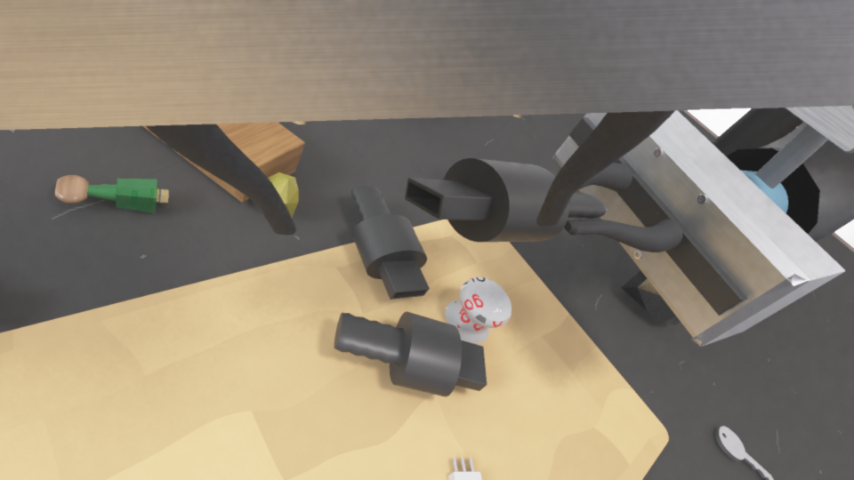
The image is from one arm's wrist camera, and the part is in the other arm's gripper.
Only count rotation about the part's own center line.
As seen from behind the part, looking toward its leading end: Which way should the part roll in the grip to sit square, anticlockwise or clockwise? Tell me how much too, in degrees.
30° anticlockwise

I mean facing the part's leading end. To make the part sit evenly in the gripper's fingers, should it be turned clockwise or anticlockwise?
clockwise

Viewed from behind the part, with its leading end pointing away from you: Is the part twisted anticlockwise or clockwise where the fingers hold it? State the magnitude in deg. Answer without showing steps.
30° clockwise

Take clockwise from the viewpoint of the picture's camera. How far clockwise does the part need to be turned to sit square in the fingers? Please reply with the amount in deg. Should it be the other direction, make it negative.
30
